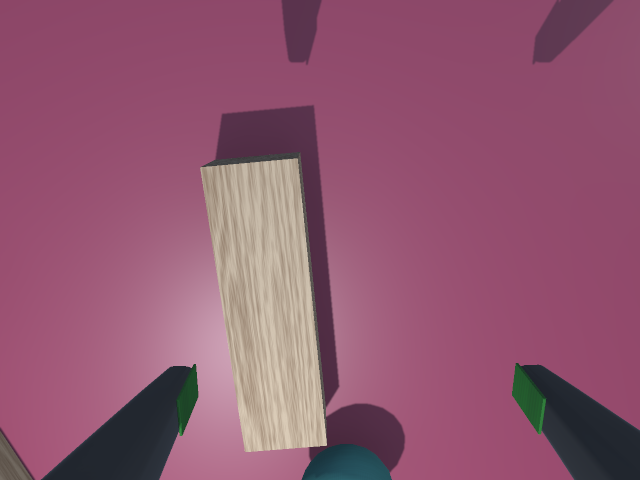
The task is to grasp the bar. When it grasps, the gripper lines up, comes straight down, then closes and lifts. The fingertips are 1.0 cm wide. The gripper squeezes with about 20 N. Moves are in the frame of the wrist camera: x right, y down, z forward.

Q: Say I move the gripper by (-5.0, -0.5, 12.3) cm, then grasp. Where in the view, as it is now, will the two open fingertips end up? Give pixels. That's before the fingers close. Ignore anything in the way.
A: (162, 300) and (322, 300)

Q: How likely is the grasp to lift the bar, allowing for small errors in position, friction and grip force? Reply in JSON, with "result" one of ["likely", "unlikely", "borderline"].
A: {"result": "likely"}
